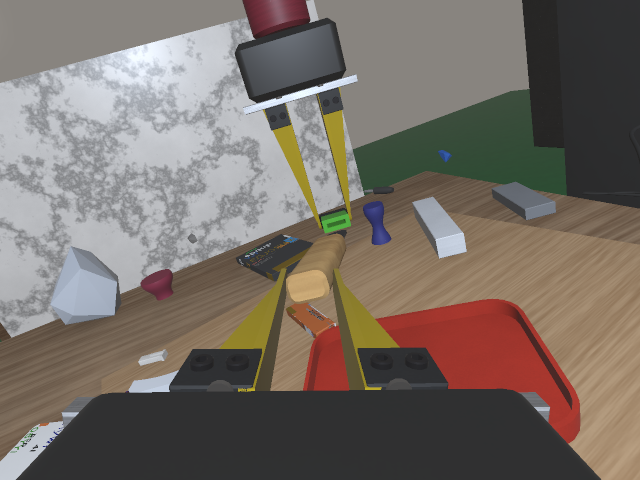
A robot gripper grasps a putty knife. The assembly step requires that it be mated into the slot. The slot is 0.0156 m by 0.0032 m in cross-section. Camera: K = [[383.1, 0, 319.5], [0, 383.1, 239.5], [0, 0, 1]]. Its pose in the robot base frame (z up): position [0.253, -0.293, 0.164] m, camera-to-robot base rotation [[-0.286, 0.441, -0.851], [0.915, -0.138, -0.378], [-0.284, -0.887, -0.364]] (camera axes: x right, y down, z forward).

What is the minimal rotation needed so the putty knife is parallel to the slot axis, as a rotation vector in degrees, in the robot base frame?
[-2, 0, 11]

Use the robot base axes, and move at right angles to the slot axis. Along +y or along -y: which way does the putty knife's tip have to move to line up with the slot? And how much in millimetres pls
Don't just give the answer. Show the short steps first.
Move right ≈ -0.1 mm, along [-0.31, 0.91, -0.29]
Move down in the image ≈ -2.9 mm, along [0.27, -0.21, -0.94]
y: -0.1 × 0.91 + -2.9 × -0.21 = 0.5 mm
=> +y, 0.5 mm

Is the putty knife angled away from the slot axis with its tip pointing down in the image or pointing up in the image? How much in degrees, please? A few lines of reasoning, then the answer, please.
Tip at (338, 231)
50 mm back along its center line: (329, 247)
If it were straight, that would be at (344, 244)
The difference has a component of 3.3 px down in the image
At about 1.5 px/mm, that's 3.3 / 1.5 = 2.2 mm
Its tail end leans asin(2.2 / 50) = 3° that way, so its tip points up in the image
=> Up, 3°

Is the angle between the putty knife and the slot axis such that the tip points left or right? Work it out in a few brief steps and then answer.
Tip at (338, 231)
50 mm back along its center line: (329, 247)
If it were straight, that would be at (344, 244)
The difference has a component of 14.4 px left
At about 1.53 px/mm, that's 14.4 / 1.53 = 9.4 mm
Its tail end leans asin(9.4 / 50) = 11° that way, so its tip points right
=> Right

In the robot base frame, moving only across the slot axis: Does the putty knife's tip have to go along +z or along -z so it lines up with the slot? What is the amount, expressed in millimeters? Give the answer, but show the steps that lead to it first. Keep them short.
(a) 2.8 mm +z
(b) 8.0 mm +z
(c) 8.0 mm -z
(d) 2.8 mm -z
Move right ≈ -0.1 mm, along [-0.31, 0.91, -0.29]
Move down in the image ≈ -2.9 mm, along [0.27, -0.21, -0.94]
z: -0.1 × -0.29 + -2.9 × -0.94 = 2.8 mm
=> a

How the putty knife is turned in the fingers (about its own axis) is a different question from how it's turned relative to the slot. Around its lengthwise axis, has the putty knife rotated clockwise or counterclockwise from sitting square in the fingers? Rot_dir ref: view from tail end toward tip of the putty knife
Counterclockwise

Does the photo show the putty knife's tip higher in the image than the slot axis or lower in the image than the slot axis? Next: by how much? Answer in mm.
Lower, 2.9 mm

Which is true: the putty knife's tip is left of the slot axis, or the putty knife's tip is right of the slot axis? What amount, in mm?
Right, 0.1 mm

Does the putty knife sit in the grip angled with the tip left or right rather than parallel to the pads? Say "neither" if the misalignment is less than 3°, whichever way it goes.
Right

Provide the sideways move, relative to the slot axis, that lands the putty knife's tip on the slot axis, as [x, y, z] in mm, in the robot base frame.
[-0.7, 0.5, 2.7]
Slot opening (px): (336, 223)
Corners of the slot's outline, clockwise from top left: (327, 224), (344, 219), (345, 222), (328, 228)
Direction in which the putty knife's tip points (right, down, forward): [0.16, -0.23, 0.96]

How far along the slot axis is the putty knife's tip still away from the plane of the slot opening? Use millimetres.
Unclear when looking along the axis: roughly 14 to 47 mm. A look from the side would settle it.
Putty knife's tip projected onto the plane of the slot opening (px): (336, 227)
